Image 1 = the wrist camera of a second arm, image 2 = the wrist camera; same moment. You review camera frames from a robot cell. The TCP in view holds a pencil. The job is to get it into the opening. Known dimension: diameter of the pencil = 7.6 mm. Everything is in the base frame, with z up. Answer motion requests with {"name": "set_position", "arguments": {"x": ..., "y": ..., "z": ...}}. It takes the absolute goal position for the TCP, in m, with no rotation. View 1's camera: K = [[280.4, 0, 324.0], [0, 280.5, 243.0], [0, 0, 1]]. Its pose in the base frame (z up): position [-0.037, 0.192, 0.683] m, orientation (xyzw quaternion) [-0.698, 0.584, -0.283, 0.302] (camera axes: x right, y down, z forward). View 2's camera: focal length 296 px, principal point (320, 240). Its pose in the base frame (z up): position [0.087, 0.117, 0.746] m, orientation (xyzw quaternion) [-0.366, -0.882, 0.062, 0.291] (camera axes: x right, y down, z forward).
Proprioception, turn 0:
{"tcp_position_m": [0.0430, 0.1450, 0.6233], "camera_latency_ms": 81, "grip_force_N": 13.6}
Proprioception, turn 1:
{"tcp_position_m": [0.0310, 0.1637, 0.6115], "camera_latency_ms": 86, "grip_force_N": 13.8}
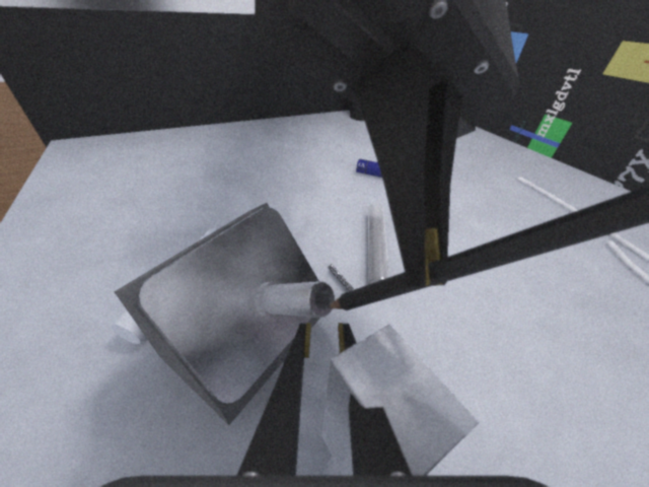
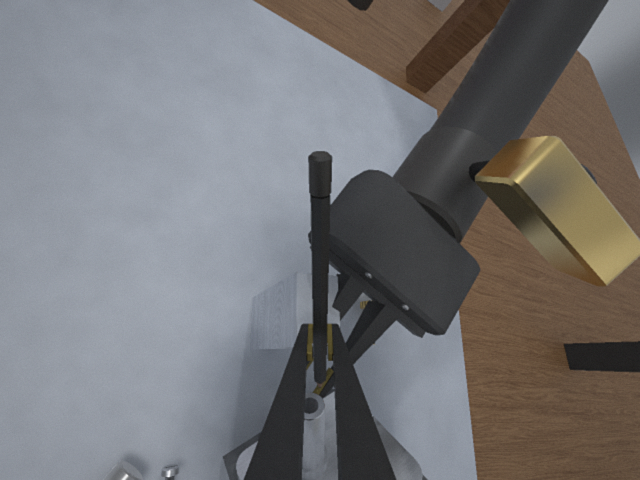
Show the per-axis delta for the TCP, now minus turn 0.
[-0.0120, 0.0187, -0.0118]
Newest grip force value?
13.8 N
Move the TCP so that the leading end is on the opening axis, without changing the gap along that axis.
{"name": "set_position", "arguments": {"x": 0.0370, "y": 0.1602, "z": 0.6109}}
